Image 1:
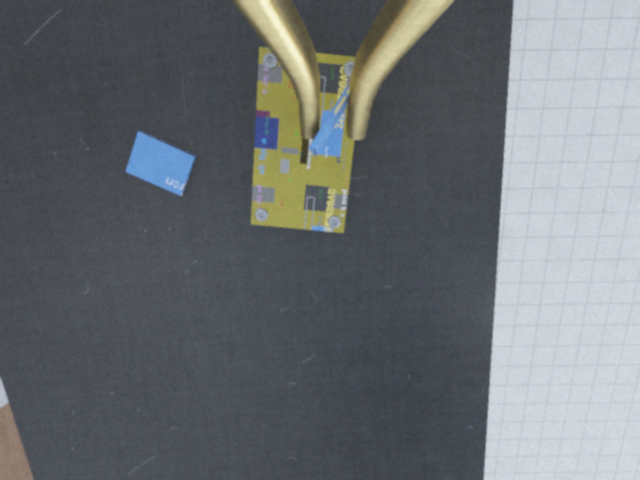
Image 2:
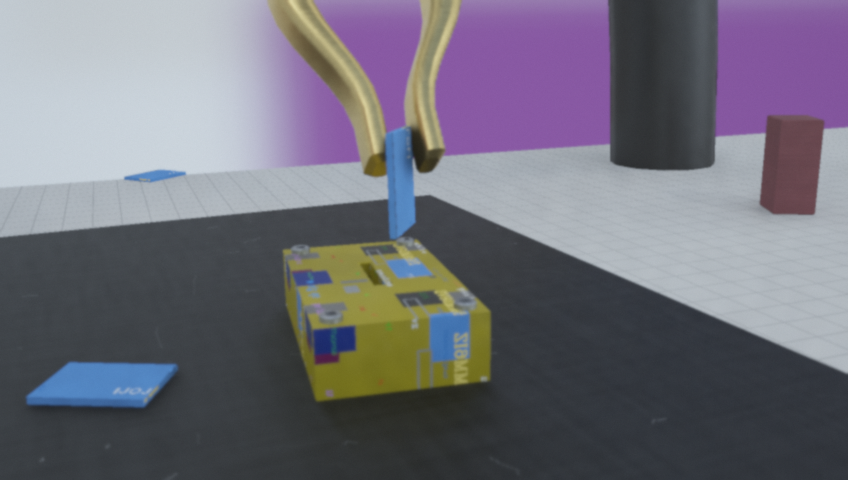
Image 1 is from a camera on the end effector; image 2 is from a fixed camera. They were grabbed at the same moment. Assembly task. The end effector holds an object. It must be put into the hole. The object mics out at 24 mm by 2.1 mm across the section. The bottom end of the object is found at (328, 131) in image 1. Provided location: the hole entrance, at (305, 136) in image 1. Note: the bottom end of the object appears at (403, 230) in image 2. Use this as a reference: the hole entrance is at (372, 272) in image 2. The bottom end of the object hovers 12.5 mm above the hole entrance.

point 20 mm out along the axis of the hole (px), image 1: (303, 131)
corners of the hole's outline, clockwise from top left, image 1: (304, 108), (311, 108), (307, 163), (299, 163)
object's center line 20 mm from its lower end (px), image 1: (329, 124)
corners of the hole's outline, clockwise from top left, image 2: (359, 262), (370, 261), (386, 283), (374, 285)
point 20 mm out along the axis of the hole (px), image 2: (370, 210)
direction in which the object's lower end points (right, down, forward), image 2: [0.03, 0.97, 0.23]
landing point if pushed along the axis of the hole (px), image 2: (403, 268)
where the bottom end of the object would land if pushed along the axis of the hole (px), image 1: (327, 134)
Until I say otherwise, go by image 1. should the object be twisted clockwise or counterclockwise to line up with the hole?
counterclockwise
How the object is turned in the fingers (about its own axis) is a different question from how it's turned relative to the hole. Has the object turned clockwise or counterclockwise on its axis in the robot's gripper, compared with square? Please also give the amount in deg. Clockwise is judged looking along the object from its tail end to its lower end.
clockwise, 32 degrees
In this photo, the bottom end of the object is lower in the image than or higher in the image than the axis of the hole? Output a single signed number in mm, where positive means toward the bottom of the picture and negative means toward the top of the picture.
-1
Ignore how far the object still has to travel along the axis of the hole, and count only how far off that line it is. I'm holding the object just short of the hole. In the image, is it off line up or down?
up
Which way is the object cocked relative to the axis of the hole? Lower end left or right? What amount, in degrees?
right, 1 degree
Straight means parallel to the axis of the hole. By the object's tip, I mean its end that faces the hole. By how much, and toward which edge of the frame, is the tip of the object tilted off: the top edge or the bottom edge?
2° toward the bottom edge
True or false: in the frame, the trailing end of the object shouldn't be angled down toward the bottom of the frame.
False
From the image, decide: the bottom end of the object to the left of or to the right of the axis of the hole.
right
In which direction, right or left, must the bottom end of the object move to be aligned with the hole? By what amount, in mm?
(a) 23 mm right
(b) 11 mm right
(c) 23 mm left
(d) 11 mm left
d
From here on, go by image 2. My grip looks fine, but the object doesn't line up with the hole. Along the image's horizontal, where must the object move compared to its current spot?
To the left of it.
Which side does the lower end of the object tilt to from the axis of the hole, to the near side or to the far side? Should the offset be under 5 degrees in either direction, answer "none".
none
